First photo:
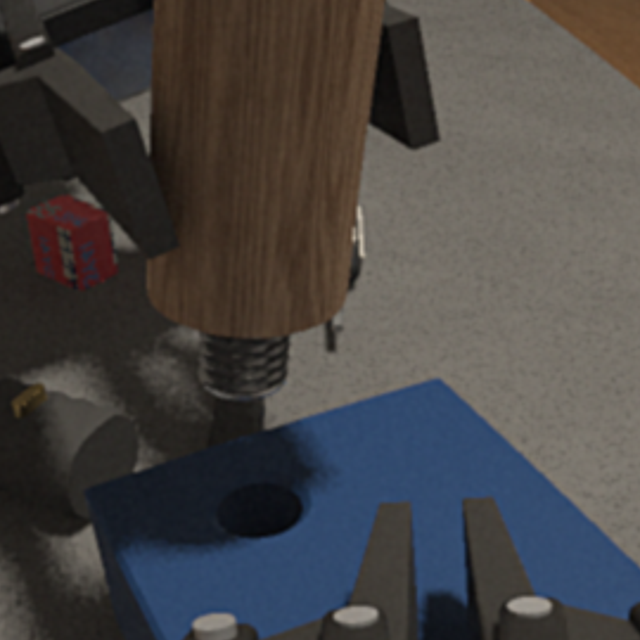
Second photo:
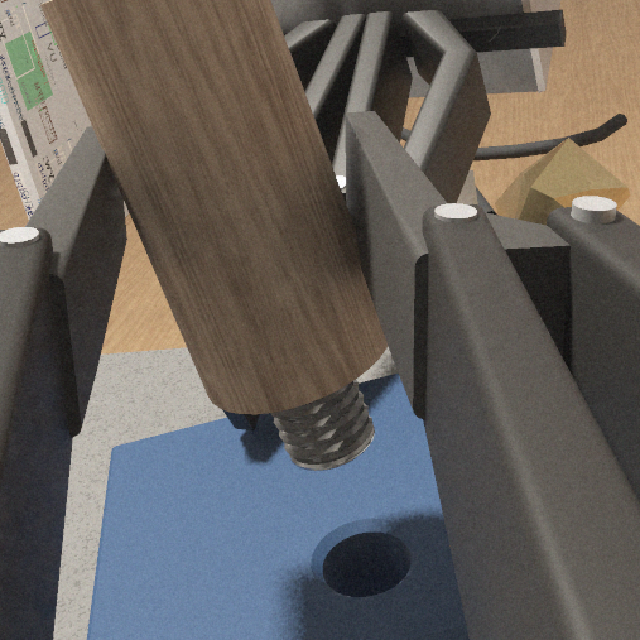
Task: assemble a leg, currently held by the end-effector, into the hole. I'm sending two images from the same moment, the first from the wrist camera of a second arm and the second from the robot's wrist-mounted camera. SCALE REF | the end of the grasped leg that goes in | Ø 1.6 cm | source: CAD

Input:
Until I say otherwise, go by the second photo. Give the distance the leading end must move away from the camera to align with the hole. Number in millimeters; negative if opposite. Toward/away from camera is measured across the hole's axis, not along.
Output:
+2.7
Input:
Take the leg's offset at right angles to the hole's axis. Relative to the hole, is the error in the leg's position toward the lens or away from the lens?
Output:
Toward the lens
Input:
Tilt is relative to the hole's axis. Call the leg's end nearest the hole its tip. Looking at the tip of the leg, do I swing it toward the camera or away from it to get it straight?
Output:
Away
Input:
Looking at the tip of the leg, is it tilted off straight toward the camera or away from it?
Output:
Toward
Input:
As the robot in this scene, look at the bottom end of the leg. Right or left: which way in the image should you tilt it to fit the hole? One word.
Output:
left
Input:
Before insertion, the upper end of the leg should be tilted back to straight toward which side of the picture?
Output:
Right
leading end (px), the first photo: [242, 376]
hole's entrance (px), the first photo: [258, 503]
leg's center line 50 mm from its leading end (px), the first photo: [260, 98]
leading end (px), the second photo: [332, 443]
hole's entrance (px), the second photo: [364, 555]
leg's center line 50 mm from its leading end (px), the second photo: [227, 181]
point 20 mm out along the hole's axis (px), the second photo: [339, 465]
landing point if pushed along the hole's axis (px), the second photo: [366, 566]
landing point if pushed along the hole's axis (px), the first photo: [253, 494]
